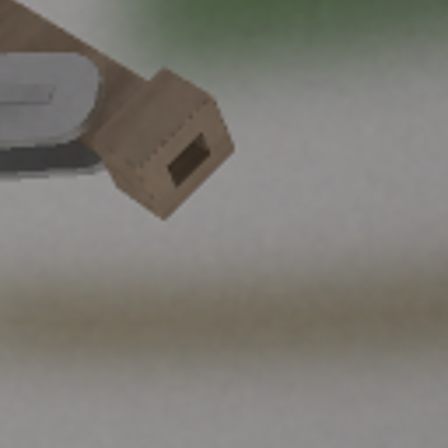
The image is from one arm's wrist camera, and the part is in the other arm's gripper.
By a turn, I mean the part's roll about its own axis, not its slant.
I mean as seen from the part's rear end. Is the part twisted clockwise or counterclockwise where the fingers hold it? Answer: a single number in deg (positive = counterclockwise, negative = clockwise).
11
